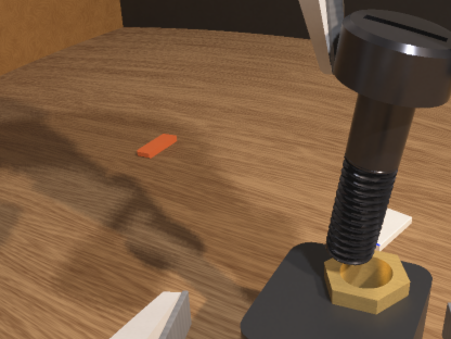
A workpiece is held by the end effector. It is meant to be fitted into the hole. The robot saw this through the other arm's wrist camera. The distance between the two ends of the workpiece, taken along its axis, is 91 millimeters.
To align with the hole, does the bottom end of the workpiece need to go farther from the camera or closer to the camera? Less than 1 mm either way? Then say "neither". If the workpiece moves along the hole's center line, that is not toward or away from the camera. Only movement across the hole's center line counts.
Closer

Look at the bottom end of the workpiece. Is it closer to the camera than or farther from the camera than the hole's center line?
Farther

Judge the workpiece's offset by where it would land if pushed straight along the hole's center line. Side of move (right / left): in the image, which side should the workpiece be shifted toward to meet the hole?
Right

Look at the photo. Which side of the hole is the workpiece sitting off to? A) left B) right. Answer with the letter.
A

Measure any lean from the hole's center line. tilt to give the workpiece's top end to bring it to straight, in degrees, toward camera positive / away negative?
-5.0°

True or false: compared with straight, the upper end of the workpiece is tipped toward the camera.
True

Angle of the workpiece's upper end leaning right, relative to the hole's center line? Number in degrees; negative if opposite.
9.0

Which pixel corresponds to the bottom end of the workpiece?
[349, 249]

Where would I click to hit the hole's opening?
[366, 271]

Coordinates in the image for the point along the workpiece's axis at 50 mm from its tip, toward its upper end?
[376, 140]

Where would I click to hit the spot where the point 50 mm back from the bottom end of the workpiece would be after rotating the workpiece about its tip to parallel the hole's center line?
[354, 132]

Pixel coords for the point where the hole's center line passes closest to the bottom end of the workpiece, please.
[367, 255]

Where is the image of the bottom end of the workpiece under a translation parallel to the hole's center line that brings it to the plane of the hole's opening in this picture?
[348, 265]
